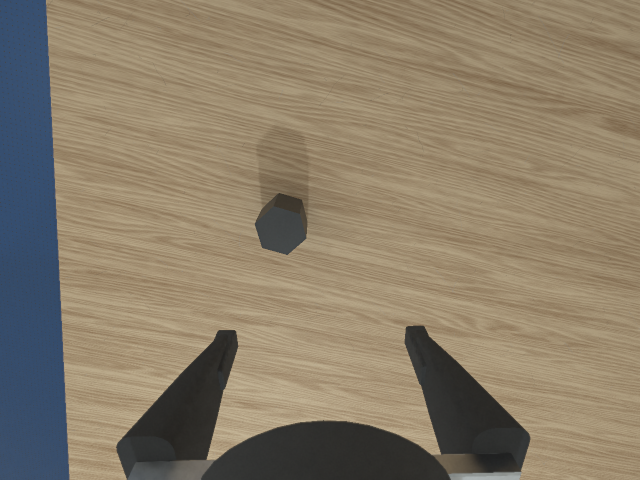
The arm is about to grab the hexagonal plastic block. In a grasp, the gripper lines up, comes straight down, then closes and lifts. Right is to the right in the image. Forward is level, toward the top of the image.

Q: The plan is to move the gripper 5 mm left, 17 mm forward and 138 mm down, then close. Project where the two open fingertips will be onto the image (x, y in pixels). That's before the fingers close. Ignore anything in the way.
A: (265, 210) and (359, 207)

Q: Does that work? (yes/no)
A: no

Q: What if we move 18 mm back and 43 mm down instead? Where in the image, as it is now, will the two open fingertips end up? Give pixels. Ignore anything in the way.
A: (255, 315) and (384, 313)

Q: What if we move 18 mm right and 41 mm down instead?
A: (284, 289) and (418, 286)

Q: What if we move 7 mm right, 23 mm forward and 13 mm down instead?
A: (254, 278) and (418, 274)

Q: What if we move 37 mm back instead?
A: (244, 400) and (397, 396)

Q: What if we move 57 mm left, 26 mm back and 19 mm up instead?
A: (100, 418) and (277, 414)

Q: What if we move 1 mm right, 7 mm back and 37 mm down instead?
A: (253, 306) and (388, 303)

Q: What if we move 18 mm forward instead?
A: (233, 303) and (408, 299)

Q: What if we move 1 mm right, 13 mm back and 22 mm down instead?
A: (250, 332) and (394, 329)
